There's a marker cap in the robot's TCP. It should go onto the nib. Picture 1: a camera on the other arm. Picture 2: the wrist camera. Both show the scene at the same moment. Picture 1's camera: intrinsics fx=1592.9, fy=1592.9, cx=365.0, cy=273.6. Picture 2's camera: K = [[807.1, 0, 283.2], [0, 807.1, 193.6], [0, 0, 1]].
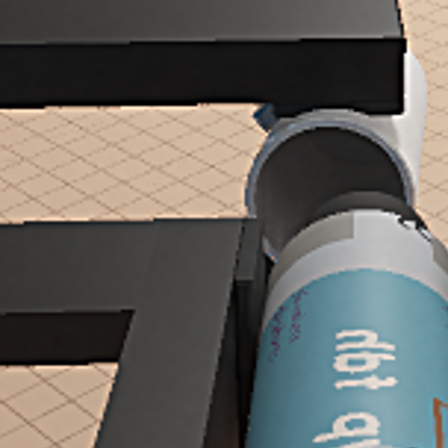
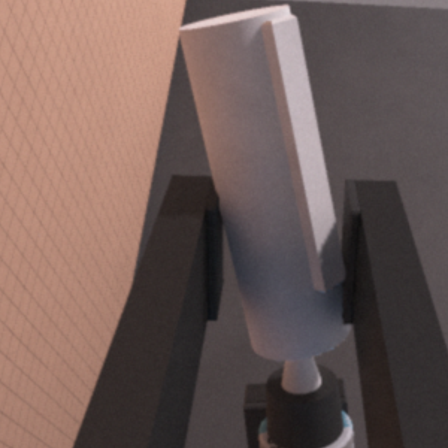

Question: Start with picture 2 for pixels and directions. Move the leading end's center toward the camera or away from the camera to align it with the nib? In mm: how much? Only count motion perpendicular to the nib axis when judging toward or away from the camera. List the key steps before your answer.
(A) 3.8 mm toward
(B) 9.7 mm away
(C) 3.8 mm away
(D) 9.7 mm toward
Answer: Picture 2: leading end at (301, 335), nib at (298, 351)
Picture 1: leading end at (329, 201), nib at (365, 228)
Let g be the gap along the axis, d the offset away from picture 2's camera, and s the offset to the right in picture 2
s ≈ 0.7 mm
In picture 2 it looks 2.7 mm out along the axis: 0.85 g + 0.52 d = 2.7
In picture 1 it looks -3.8 mm across the axis (right is positive): 1.0 d + 0.04 s = -3.8
Solving: g = 5.5 mm, d = -3.8 mm
Final answer: C
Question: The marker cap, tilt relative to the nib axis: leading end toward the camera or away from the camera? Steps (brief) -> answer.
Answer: If it were straight, the marker cap would be seen about 60° from end-on
It's seen about 64° from end-on
Its rear end leans 64 - 60 = 4° away from the camera, so its leading end points toward the camera
Final answer: Toward
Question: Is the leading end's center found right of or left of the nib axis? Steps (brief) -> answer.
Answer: Leading end at (301, 335), nib at (298, 351)
Gap along the axis ≈ 5.4 mm
Pushed straight on, it lands at (303, 361)
Its miss has a component of 3.7 px right
Scale that way ≈ 5.36 px/mm
Offset = 3.7 / 5.36 = 0.7 mm
Final answer: Right
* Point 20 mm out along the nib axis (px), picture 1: (365, 161)
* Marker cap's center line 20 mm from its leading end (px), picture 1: (343, 157)
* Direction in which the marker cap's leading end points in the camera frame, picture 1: [-0.06, 0.30, -0.95]
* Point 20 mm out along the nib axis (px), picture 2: (290, 254)
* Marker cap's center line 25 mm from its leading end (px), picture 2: (274, 207)
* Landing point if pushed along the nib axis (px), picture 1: (328, 221)
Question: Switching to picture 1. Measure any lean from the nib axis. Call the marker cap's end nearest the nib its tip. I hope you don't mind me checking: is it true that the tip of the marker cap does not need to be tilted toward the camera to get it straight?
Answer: Yes
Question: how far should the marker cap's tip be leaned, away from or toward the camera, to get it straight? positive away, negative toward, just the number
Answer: +7°
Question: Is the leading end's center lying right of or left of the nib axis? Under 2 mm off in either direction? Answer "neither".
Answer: Left
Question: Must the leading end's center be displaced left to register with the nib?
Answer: No
